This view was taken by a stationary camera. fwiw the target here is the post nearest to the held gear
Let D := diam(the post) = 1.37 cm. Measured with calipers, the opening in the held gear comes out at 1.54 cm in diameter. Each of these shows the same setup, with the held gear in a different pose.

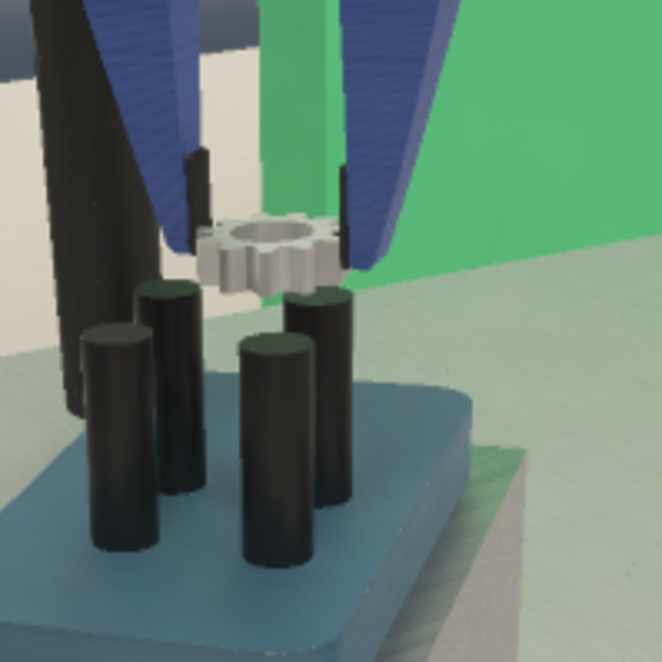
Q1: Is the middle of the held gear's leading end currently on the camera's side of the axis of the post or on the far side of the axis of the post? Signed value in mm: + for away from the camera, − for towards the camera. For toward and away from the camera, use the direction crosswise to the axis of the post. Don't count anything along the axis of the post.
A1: 1.6

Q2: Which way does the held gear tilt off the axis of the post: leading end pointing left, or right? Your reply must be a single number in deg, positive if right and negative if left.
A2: 0
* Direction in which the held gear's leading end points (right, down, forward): [0.07, 0.91, 0.42]

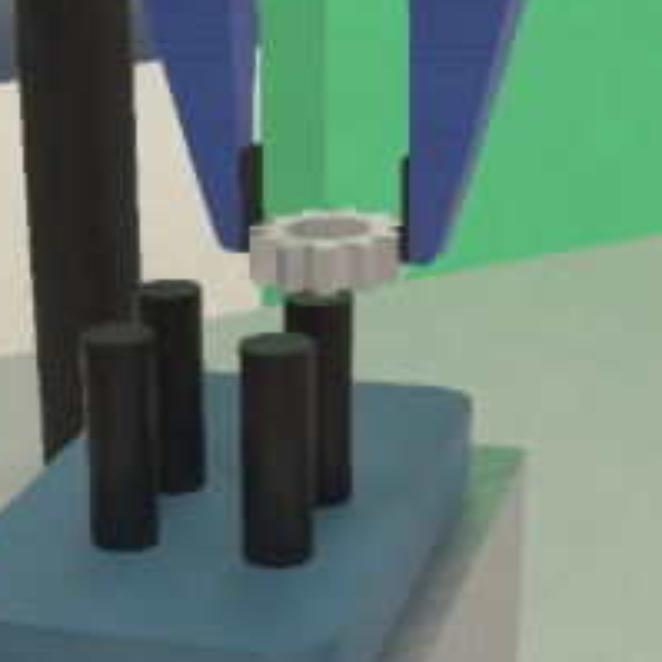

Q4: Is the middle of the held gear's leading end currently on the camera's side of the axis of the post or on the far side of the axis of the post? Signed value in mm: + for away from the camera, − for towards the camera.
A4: -3.3

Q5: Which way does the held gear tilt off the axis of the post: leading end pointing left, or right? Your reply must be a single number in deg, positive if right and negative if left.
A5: 0
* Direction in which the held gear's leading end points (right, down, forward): [0.07, 0.90, 0.42]

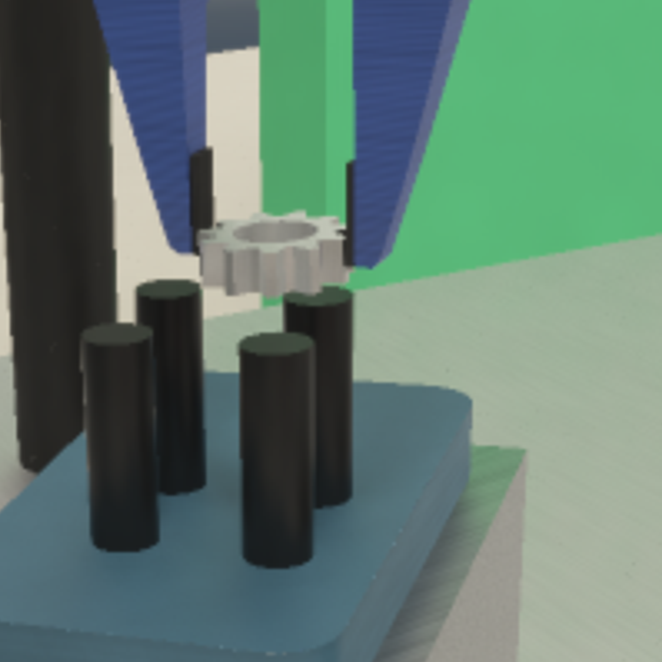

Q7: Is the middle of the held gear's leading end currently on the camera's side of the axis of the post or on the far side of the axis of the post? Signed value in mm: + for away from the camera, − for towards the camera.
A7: 2.1

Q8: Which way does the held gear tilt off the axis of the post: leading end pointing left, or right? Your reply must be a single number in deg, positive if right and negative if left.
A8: 1
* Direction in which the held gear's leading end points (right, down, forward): [0.08, 0.90, 0.42]

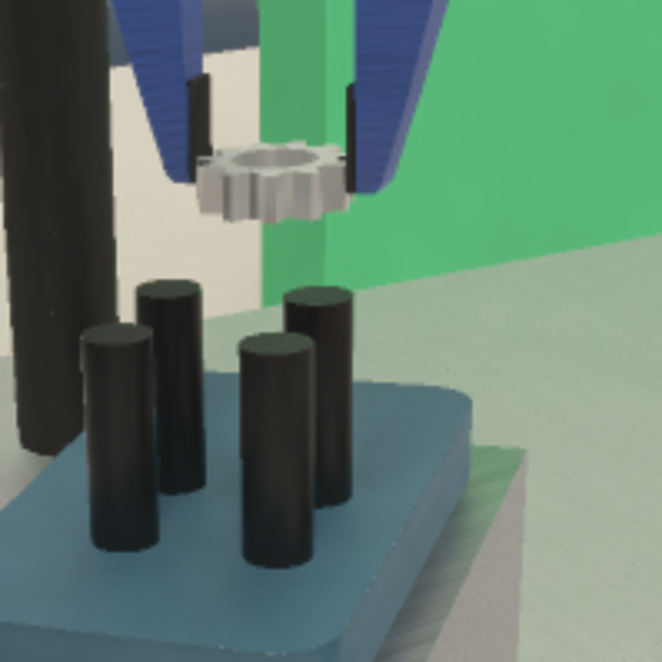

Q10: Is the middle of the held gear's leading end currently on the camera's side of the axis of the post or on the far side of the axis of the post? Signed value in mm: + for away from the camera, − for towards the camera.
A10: 0.0

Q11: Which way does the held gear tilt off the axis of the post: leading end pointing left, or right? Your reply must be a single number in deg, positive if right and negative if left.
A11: 0
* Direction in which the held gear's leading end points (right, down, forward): [0.07, 0.91, 0.42]

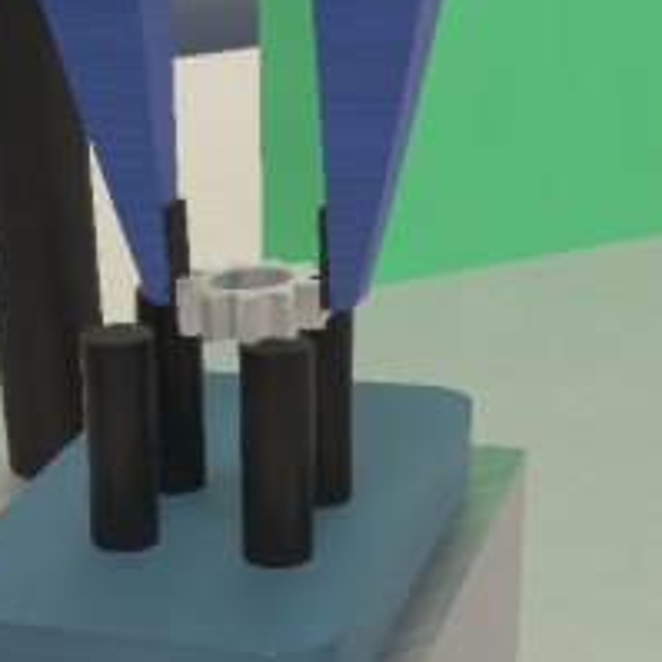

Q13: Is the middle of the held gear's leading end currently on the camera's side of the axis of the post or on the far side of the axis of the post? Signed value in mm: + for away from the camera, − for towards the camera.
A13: 1.2

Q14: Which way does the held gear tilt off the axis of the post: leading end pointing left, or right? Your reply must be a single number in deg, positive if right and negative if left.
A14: 2
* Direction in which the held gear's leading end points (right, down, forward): [0.10, 0.92, 0.39]

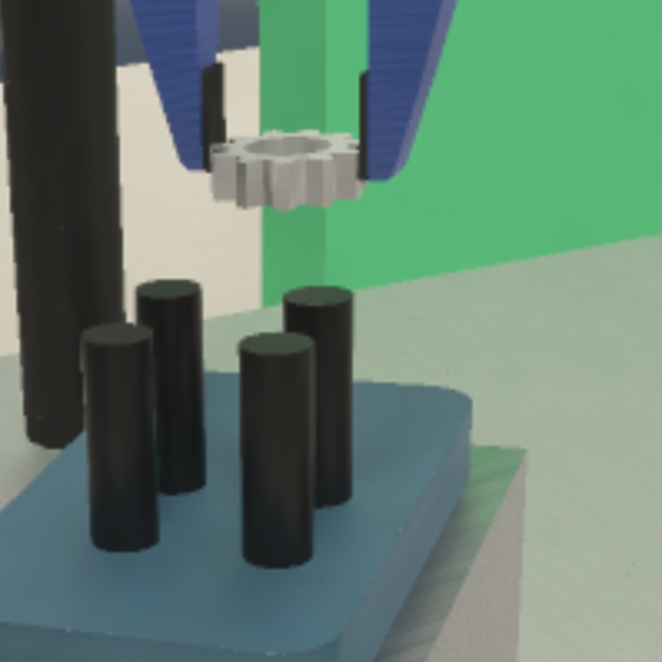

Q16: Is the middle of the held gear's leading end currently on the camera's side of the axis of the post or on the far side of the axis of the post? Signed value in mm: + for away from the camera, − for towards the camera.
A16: 5.4

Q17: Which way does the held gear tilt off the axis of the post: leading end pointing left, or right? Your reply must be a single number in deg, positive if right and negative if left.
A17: 0
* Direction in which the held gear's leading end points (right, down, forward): [0.07, 0.91, 0.42]

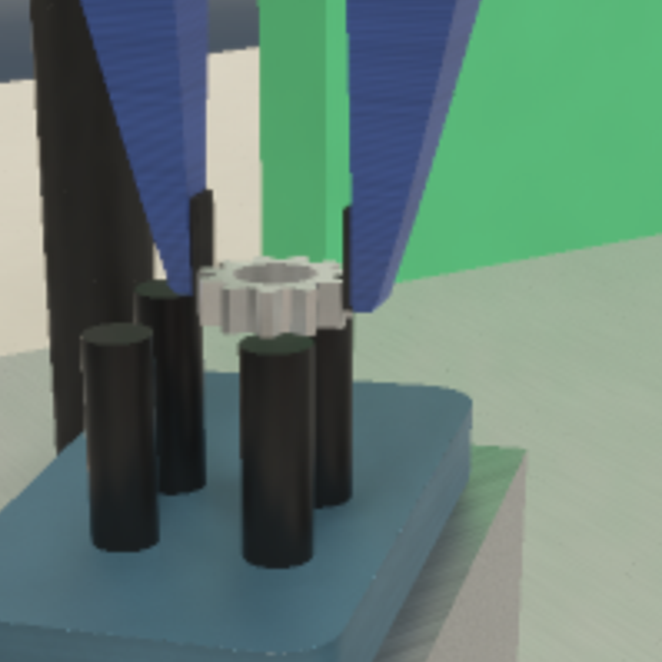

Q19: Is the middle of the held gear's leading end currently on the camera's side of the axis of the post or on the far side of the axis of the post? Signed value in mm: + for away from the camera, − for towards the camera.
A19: -0.7

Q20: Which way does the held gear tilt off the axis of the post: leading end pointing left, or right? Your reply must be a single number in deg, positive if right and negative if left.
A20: -1
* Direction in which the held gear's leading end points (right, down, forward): [0.04, 0.92, 0.39]

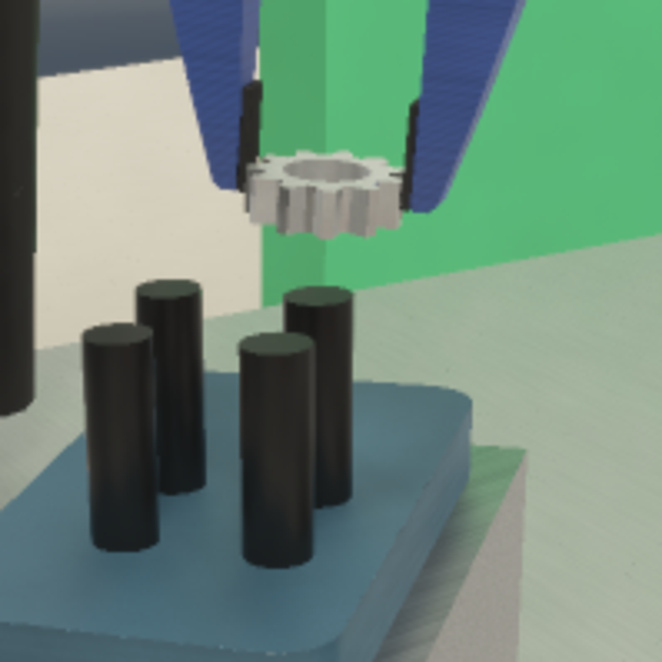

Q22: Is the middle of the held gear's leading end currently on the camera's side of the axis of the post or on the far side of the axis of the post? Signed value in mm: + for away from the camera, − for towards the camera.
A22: -3.4

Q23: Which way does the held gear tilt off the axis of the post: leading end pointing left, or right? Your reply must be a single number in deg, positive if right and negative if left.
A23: -4
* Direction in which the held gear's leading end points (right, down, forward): [0.00, 0.89, 0.45]
